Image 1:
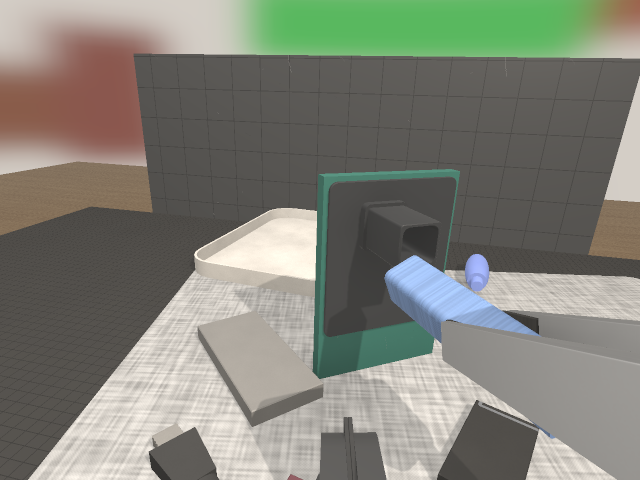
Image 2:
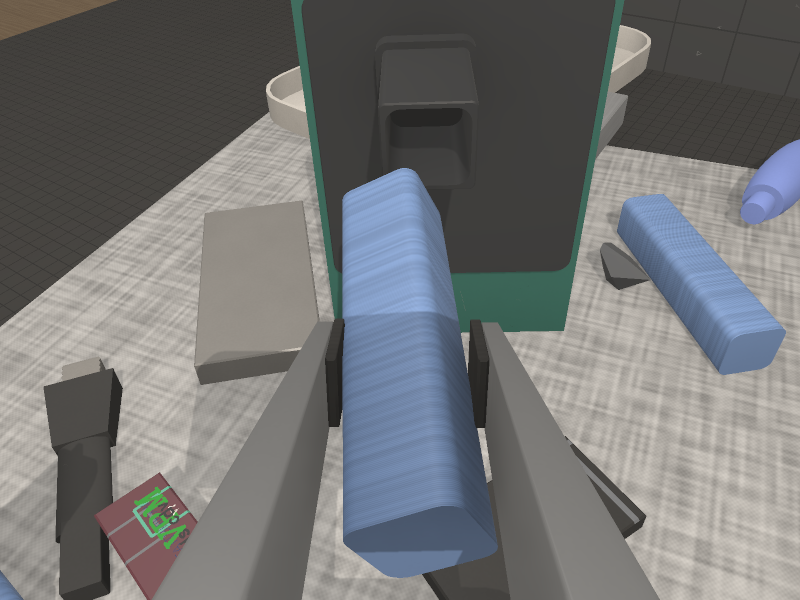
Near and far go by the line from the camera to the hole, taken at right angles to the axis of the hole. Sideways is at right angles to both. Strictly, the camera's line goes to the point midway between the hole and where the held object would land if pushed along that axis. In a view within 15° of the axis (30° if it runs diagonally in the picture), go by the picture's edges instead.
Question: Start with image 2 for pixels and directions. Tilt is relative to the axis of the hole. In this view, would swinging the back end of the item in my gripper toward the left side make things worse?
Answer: No
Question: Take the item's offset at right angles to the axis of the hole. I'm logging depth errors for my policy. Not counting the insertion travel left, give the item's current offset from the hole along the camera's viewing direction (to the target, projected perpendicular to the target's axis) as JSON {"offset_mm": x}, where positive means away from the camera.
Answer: {"offset_mm": 15}
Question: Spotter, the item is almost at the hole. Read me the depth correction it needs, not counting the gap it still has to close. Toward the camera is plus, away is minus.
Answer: +15 mm
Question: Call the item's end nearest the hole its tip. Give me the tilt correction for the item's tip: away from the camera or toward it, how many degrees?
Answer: Away from the camera, 4°
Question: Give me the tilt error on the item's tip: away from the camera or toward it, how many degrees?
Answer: Toward the camera, 4°
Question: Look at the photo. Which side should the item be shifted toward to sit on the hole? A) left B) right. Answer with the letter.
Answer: B
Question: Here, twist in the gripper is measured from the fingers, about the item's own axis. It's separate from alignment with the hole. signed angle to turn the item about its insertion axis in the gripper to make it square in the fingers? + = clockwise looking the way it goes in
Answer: +26°
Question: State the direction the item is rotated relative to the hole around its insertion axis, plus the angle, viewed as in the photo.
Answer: counterclockwise, 24°
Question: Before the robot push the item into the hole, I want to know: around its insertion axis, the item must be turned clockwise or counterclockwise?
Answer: Clockwise
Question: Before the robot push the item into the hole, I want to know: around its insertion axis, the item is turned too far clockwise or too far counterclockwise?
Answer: Too far counterclockwise
